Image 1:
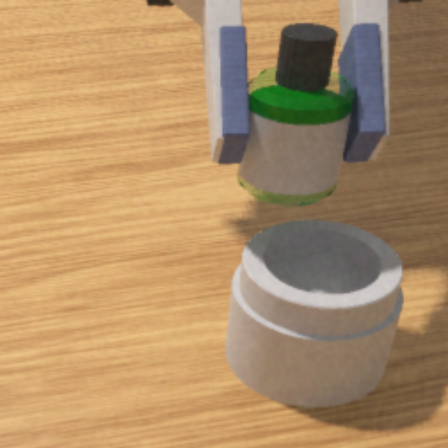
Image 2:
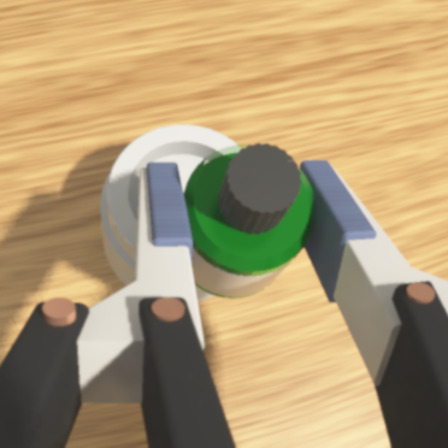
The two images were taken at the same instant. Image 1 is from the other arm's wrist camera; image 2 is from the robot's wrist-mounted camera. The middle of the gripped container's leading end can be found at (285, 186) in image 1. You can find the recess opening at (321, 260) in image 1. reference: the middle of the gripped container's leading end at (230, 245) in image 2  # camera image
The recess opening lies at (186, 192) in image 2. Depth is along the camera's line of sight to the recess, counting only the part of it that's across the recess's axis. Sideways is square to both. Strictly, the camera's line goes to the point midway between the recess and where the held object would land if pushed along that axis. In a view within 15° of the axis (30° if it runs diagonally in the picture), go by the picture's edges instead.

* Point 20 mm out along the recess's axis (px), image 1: (334, 193)
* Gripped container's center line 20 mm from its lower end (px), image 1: (296, 114)
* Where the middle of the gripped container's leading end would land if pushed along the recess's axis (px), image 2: (222, 259)
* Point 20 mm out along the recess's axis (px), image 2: (194, 157)
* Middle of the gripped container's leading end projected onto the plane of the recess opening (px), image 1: (280, 223)
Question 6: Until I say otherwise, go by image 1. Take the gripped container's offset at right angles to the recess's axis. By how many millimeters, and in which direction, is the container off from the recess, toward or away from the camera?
17 mm away from the camera
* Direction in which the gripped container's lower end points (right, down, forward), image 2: [0.02, 0.50, 0.87]
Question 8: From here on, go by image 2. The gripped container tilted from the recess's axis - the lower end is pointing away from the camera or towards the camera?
Away
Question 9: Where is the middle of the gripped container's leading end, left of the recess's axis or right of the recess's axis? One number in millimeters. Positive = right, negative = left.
15
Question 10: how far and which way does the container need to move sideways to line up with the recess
15 mm left
